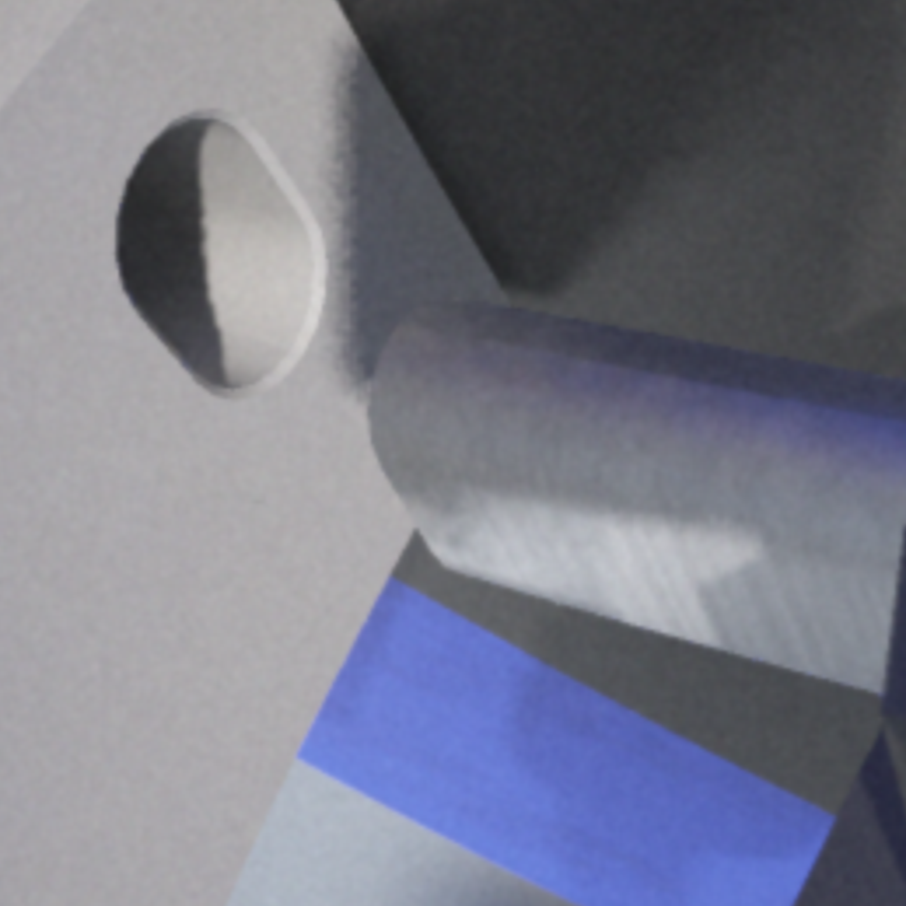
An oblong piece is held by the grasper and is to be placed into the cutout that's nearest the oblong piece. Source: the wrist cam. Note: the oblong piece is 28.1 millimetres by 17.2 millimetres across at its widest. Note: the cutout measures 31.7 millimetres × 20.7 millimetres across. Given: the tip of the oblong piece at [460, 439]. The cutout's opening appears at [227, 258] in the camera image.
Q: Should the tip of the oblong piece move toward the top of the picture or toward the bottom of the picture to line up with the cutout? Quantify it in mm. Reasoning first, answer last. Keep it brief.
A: Tip at [460, 439], cutout at [227, 258]
Gap along the axis ≈ 36.0 mm
Pushed straight in, it lands at [200, 364]
Its miss has a component of 109.3 px toward the bottom of the picture
Scale that way ≈ 10.0 px/mm
Offset = 109.3 / 10.0 = 10.9 mm
Answer: up, 10.9 mm
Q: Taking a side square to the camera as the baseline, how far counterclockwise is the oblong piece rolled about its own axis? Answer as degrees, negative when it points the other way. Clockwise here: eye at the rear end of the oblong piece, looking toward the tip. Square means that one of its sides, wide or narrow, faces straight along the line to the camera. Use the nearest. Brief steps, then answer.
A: Across its tip, its midline runs from [407, 511] to [511, 372]
Square to the camera, that would run from [438, 534] to [483, 344]
So it's rolled about 35° clockwise
Answer: -35
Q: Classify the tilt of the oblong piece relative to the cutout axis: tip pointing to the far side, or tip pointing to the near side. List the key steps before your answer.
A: If it were straight, the oblong piece would be seen about 53° from end-on
It's seen about 50° from end-on
Its rear end leans 53 - 50 = 3° to the near side, so its tip points to the far side
Answer: far side
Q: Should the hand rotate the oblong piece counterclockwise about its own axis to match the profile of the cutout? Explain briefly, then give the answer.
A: Across its tip, its midline runs from [407, 511] to [511, 372]
Matched to the cutout, that would run from [414, 520] to [505, 362]
So it's rolled about 10° clockwise
Answer: yes
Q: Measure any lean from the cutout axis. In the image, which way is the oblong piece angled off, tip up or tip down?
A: Tip down
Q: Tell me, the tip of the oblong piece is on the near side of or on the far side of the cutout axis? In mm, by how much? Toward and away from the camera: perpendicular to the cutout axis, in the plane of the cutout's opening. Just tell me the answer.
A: 0.0 mm
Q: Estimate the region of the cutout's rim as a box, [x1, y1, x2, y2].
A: [122, 119, 320, 389]
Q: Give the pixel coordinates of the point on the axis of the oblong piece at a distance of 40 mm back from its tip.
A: [849, 532]
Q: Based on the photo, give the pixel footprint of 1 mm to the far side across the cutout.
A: 6.8
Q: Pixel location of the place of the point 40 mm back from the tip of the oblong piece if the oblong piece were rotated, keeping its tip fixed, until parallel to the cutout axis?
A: [858, 548]
